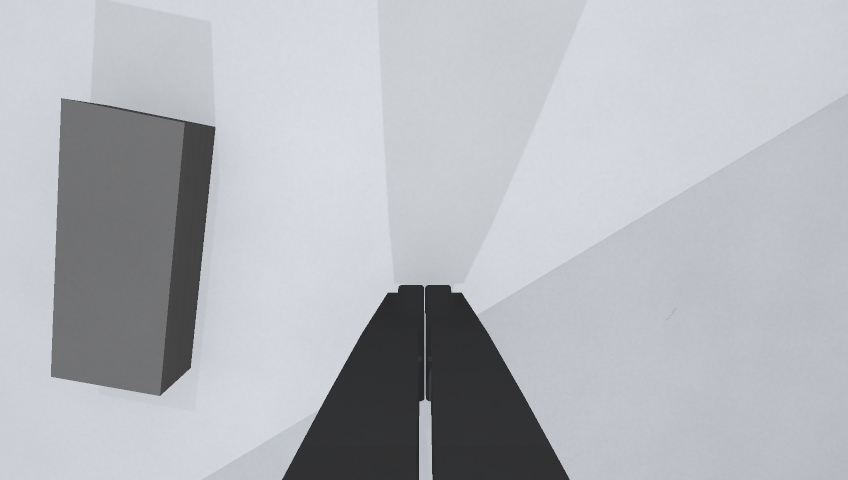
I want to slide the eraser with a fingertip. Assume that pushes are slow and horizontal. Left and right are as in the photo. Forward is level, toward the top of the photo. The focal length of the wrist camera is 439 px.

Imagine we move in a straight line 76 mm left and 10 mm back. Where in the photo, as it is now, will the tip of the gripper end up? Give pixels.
(55, 352)

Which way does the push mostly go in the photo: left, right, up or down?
left

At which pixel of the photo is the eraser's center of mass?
(134, 250)

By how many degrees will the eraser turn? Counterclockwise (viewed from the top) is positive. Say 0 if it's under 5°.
-46

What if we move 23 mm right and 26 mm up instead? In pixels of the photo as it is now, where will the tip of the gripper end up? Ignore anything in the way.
(587, 366)
